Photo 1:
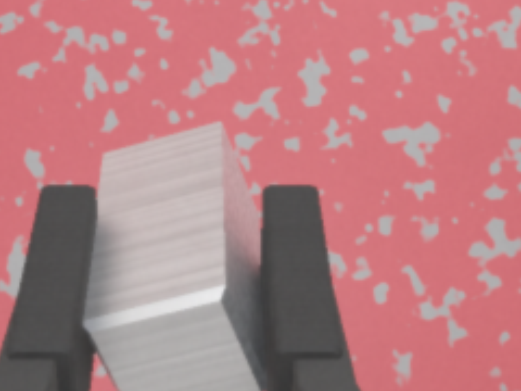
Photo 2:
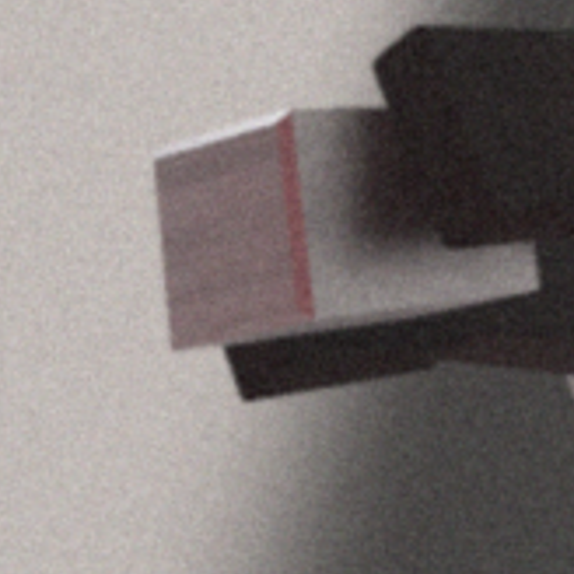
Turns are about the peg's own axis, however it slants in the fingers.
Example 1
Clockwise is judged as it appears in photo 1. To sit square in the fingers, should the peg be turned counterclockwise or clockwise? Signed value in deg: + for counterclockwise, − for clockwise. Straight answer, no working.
-19
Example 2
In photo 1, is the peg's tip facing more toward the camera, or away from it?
away
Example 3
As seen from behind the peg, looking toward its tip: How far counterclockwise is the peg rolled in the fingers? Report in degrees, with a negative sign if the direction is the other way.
19
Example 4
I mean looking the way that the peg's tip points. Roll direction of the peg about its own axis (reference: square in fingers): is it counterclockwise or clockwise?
counterclockwise
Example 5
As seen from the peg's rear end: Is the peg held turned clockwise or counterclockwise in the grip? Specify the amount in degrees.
19 degrees counterclockwise
